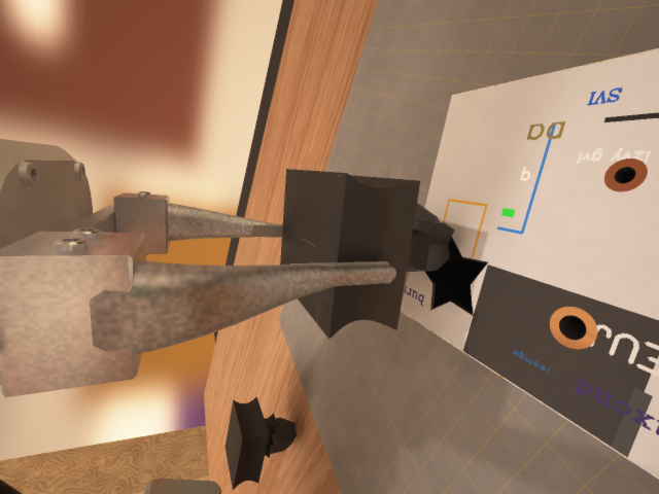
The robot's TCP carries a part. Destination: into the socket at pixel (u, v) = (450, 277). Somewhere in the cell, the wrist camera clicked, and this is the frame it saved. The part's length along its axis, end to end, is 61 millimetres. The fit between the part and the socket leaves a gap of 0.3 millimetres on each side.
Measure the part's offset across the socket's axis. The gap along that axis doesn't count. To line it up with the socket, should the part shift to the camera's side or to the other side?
the camera's side

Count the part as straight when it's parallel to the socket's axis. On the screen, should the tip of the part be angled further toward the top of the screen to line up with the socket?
No

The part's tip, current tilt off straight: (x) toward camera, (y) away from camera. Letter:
x

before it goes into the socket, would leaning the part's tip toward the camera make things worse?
yes

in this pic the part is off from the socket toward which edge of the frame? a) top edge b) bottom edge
a

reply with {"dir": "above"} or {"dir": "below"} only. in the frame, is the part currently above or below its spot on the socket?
{"dir": "above"}
